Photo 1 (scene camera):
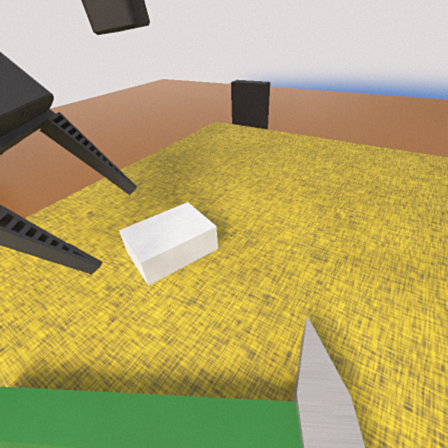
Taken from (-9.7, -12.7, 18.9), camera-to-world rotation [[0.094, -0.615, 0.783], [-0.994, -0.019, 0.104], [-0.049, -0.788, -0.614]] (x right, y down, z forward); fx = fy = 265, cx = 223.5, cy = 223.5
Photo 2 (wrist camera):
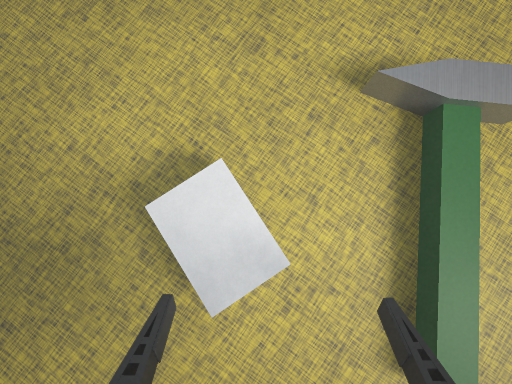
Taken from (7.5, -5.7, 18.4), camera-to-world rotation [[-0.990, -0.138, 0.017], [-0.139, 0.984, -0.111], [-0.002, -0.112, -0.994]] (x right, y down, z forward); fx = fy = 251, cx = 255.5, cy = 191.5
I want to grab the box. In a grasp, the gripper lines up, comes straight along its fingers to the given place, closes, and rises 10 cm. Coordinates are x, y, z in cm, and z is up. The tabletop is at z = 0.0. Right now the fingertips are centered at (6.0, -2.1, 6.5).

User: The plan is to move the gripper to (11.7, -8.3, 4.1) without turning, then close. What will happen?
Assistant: The fingers miss it, and close on air.
